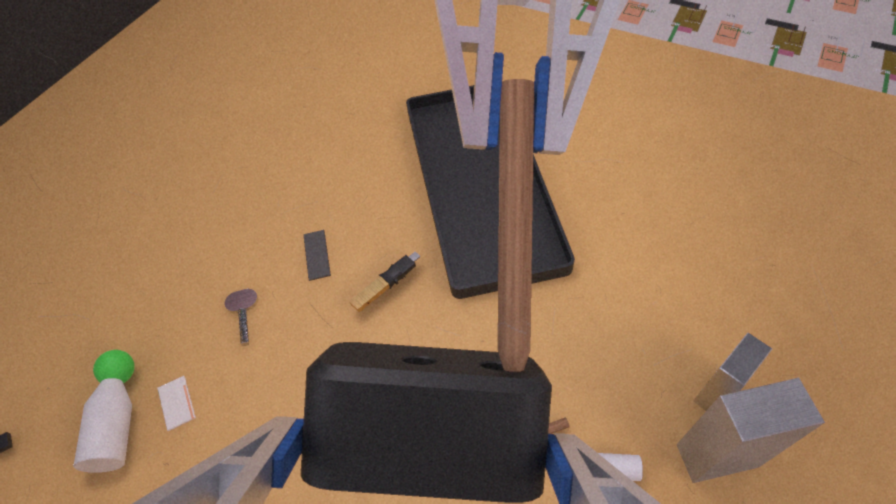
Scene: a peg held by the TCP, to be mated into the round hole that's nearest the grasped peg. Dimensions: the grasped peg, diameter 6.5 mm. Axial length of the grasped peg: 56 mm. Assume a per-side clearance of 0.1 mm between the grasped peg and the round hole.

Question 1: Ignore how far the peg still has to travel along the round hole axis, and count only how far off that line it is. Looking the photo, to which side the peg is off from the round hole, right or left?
Right

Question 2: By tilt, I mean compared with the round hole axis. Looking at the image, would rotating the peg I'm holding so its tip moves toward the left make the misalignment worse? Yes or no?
No

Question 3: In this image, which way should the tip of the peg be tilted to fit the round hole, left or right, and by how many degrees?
Left, 3.7 degrees

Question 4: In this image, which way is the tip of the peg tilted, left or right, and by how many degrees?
Right, 3.7 degrees

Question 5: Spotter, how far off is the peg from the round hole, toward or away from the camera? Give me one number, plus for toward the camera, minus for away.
+3 mm

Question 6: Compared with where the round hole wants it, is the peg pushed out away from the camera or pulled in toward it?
Pulled in

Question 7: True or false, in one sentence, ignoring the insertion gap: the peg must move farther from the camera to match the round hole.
True, it must move farther from the camera.
